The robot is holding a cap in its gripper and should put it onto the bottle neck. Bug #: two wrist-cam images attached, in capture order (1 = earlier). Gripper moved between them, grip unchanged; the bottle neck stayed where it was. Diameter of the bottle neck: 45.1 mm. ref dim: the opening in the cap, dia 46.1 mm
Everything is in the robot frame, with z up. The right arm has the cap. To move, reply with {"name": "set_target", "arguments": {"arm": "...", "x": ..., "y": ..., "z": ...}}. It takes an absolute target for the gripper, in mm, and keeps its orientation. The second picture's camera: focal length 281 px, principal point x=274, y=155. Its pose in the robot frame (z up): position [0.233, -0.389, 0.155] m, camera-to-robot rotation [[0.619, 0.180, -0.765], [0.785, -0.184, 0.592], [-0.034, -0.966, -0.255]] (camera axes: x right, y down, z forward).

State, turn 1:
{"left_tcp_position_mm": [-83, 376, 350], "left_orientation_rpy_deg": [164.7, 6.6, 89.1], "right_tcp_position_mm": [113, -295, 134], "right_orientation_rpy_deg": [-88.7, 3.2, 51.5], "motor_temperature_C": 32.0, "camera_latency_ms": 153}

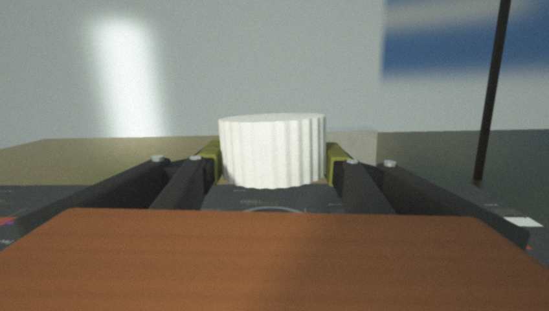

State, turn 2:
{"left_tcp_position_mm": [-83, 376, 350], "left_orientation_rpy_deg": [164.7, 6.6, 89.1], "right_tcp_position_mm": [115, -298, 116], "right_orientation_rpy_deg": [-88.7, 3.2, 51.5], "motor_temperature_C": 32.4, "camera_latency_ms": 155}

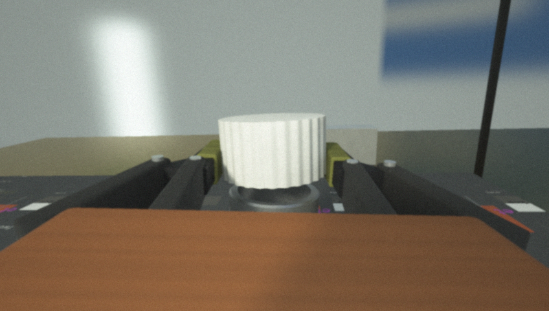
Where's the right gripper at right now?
[115, -298, 116]
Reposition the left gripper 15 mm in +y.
{"name": "set_target", "arguments": {"arm": "left", "x": -83, "y": 391, "z": 350}}
